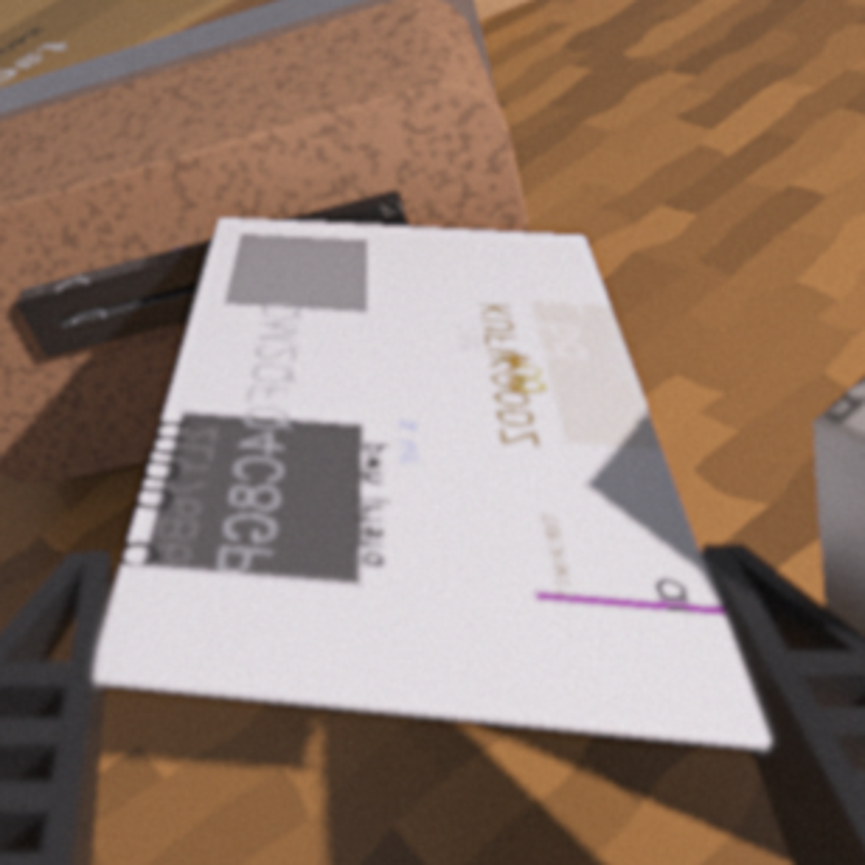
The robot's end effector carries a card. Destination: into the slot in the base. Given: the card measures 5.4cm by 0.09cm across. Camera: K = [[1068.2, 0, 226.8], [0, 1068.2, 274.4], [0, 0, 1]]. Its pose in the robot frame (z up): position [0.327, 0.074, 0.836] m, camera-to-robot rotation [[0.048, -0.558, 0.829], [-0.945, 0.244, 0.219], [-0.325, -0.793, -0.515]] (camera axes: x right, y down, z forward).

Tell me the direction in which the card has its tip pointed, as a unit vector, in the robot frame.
[0.99, -0.04, -0.09]

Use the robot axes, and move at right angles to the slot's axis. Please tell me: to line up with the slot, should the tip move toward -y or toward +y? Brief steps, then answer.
Move to the right ≈ -29.1 mm, along [0.00, -0.96, -0.27]
Move further from the camera ≈ 12.8 mm, along [0.00, 0.27, -0.96]
y: -29.1 × -0.96 + 12.8 × 0.27 = 31.4 mm
So: +y

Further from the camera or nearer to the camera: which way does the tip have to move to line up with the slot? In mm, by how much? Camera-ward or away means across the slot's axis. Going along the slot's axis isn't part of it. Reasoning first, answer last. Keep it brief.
Tip at (398, 229), slot at (212, 283)
Gap along the axis ≈ 5.4 mm
Pushed straight in, it lands at (395, 211)
Its miss has a component of 68.1 px nearer to the camera
Scale that way ≈ 5.31 px/mm
Offset = 68.1 / 5.31 = 12.8 mm
So: 12.8 mm further

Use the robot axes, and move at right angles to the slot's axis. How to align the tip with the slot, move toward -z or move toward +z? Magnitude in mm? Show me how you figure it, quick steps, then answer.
Move to the right ≈ -29.1 mm, along [0.00, -0.96, -0.27]
Move further from the camera ≈ 12.8 mm, along [0.00, 0.27, -0.96]
z: -29.1 × -0.27 + 12.8 × -0.96 = -4.4 mm
So: 4.4 mm -z

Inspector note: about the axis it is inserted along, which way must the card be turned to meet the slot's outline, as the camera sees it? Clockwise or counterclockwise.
counterclockwise

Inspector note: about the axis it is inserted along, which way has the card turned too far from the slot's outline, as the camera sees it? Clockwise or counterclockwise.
clockwise

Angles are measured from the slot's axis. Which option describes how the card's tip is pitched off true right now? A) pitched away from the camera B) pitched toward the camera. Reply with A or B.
A

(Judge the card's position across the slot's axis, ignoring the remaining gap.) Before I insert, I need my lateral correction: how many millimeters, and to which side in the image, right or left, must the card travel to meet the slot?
29.1 mm, left

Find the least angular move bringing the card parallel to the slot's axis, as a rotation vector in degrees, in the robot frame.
[0, -5, 2]
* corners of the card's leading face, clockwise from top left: (229, 218), (574, 235), (573, 241), (229, 223)
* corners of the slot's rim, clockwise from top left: (64, 318), (368, 239), (370, 246), (67, 324)
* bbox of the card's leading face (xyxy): [229, 218, 574, 241]
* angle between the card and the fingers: 11°
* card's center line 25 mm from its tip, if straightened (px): (414, 329)
